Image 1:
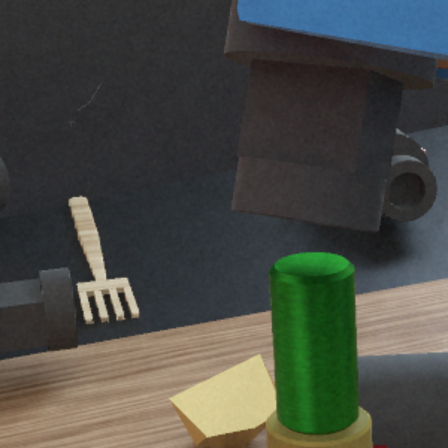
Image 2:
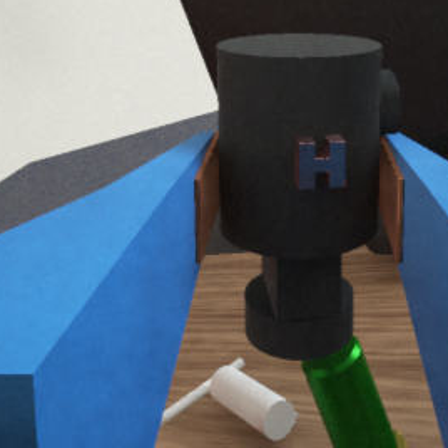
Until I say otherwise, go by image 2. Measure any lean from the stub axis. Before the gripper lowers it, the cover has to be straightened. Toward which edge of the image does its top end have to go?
Left

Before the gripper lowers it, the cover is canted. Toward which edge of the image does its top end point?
Right

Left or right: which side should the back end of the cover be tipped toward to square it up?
Left

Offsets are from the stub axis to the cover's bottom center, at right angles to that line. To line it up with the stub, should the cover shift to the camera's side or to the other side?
the other side

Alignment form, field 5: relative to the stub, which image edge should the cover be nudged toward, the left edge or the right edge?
Right edge

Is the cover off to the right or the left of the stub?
It's off to the left.

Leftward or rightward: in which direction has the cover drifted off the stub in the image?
Leftward
